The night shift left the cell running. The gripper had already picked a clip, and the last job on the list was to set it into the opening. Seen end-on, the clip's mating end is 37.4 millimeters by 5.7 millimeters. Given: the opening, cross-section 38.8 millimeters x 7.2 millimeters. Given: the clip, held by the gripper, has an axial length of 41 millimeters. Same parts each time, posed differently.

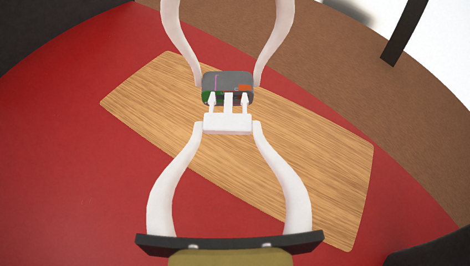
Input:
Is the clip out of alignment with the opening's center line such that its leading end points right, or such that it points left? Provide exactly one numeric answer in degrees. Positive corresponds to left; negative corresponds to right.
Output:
-2
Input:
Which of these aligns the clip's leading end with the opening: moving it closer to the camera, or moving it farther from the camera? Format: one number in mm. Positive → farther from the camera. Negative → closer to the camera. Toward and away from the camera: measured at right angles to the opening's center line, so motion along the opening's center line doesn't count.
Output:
6.5
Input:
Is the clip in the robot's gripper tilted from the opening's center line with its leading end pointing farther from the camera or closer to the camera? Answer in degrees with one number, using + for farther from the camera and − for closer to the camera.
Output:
1
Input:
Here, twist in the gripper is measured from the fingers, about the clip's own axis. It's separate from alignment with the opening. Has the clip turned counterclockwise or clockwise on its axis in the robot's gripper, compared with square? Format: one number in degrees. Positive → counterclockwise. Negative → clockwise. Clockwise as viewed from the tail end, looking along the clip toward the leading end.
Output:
0
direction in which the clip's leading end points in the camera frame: [0.02, -0.88, 0.47]
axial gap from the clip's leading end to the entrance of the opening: 1.1 mm

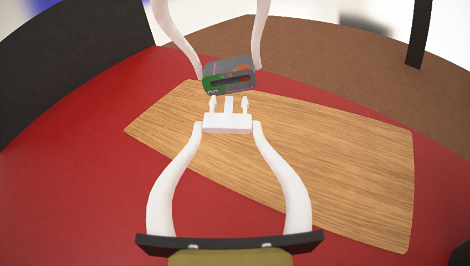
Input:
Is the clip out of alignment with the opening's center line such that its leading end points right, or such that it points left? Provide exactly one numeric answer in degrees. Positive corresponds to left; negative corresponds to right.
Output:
-3
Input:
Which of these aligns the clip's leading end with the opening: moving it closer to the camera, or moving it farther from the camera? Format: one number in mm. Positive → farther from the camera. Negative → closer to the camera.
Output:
-15.0
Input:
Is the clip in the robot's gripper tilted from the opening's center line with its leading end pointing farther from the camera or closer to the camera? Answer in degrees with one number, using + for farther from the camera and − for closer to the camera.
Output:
-1
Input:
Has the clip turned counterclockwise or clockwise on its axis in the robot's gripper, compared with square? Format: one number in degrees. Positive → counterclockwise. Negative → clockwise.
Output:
0
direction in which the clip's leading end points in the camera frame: [0.03, -0.78, 0.62]
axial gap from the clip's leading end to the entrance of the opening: 7.3 mm
